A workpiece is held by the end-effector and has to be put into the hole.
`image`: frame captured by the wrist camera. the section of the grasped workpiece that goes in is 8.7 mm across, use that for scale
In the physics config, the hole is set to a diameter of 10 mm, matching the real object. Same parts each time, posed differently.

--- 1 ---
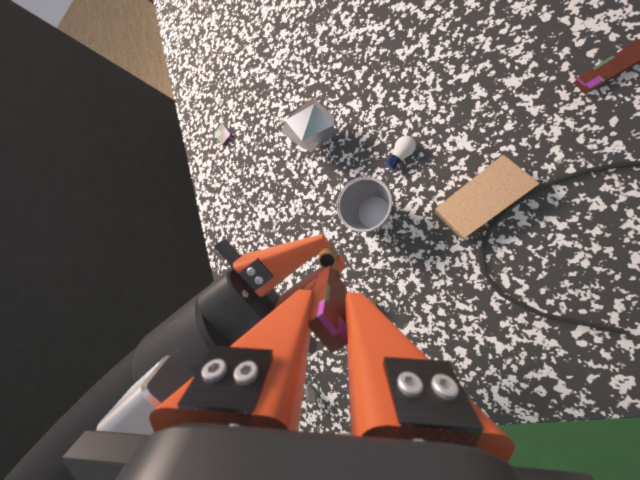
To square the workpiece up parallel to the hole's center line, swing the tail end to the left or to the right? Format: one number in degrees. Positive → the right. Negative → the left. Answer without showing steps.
2.0

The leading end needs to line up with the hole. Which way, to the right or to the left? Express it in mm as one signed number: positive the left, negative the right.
4.4

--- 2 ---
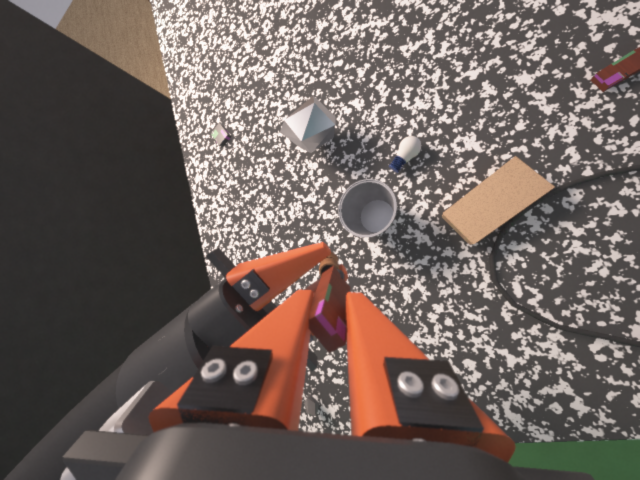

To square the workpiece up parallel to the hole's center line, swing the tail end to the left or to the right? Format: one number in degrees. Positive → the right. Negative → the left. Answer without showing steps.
5.5

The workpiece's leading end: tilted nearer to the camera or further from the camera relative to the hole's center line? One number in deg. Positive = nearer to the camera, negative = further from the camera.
0.0

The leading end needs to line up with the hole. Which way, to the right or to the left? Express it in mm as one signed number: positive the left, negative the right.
5.5

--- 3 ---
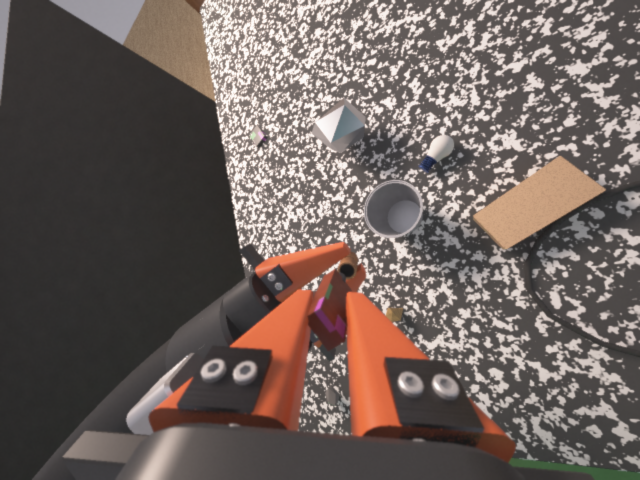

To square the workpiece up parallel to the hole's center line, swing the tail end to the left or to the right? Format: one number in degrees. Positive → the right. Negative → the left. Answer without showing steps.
-0.2

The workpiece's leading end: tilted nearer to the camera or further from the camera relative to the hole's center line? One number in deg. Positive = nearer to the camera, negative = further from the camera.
-4.8

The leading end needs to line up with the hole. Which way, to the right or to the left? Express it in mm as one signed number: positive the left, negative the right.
-3.5

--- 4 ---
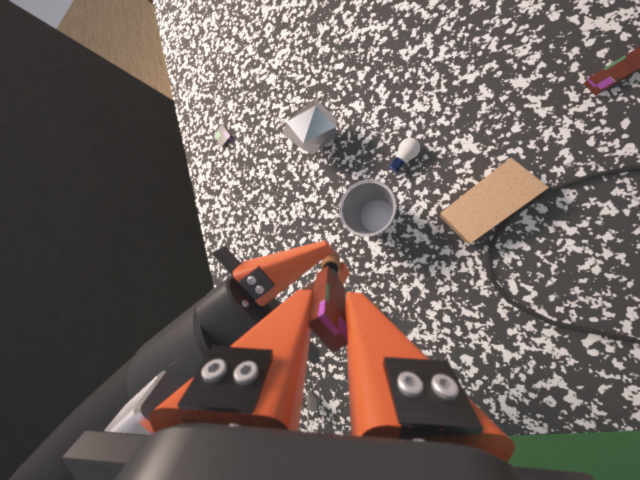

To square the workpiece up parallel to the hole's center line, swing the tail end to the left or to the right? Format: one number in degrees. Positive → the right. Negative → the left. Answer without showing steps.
0.0

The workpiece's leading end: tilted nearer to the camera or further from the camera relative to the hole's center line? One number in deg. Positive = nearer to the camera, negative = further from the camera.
0.0

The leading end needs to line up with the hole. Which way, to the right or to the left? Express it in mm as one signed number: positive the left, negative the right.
0.0

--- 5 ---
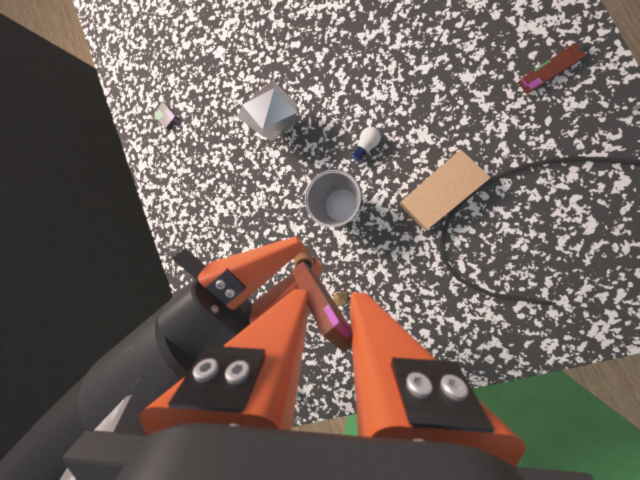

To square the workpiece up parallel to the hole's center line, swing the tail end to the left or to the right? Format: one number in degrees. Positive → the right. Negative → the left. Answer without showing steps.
-12.7

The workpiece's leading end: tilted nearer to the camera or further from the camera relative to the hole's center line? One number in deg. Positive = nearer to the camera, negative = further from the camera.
6.3

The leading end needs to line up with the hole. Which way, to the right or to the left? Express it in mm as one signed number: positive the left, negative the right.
-1.8

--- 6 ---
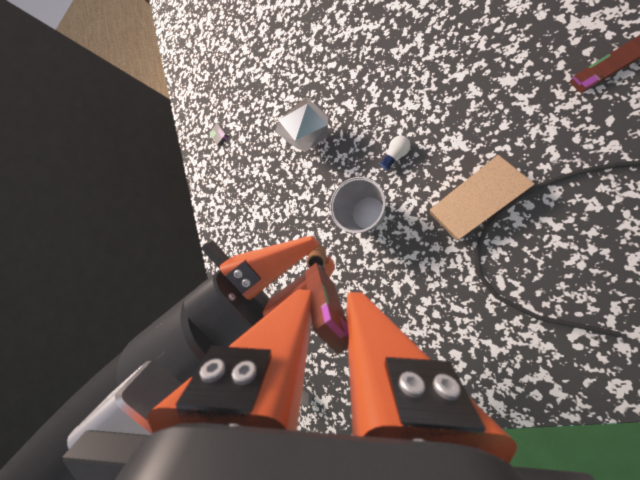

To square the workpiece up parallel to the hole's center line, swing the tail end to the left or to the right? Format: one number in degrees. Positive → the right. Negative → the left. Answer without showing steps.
-11.3

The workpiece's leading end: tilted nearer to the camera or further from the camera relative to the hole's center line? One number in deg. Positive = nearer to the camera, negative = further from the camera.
2.7

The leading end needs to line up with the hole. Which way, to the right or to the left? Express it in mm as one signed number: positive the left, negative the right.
1.8
